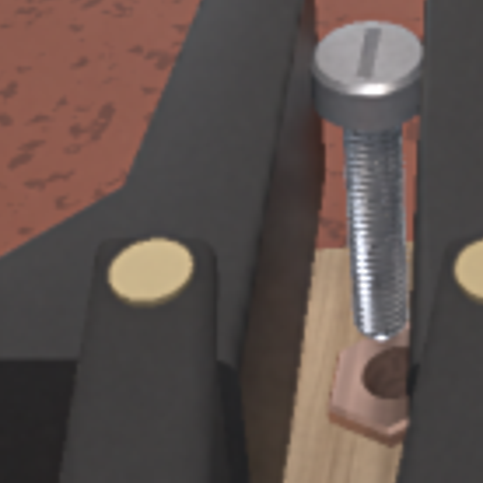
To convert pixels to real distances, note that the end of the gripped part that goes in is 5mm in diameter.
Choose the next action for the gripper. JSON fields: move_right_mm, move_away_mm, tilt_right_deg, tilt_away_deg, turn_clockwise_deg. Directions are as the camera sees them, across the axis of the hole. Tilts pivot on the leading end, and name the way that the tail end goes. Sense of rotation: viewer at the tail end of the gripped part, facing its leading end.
{"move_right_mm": 0.4, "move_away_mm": -5.1, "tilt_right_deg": -7, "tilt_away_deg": 7, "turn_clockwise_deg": 0}
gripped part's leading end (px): (381, 319)
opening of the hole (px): (396, 371)
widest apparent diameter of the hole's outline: 73 px
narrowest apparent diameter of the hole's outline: 50 px
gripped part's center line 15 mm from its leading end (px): (375, 187)
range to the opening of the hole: 13.3 cm
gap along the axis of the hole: 1.5 mm
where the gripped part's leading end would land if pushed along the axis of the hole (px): (383, 333)
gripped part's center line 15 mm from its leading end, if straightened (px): (350, 177)
